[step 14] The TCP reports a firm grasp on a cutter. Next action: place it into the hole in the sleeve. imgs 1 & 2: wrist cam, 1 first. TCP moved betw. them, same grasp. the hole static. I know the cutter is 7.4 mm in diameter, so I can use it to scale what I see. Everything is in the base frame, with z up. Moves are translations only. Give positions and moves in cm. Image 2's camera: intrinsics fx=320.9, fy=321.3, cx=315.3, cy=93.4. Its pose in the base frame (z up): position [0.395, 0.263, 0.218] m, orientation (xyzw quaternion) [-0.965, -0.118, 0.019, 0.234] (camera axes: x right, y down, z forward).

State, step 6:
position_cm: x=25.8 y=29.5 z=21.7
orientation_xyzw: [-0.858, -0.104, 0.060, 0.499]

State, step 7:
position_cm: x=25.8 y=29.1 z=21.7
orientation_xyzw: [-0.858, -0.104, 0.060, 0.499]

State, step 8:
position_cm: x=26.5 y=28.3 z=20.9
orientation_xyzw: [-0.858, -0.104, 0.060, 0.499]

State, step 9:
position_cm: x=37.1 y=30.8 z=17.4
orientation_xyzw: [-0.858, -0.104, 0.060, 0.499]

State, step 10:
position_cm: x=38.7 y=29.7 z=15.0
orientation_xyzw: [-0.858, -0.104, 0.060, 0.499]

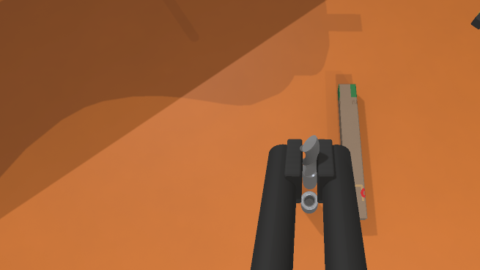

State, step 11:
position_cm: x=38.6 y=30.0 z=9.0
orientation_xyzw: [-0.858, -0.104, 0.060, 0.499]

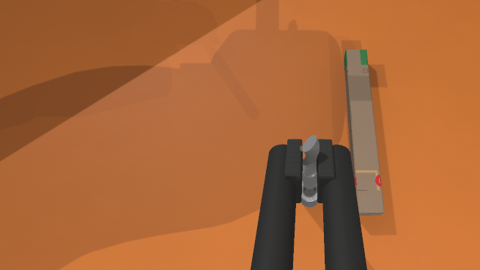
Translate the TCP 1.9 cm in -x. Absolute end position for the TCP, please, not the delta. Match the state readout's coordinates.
x=36.7 y=30.0 z=9.0
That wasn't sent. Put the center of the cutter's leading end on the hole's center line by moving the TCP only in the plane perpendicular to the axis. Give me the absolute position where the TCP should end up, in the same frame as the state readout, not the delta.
x=38.6 y=30.0 z=9.0
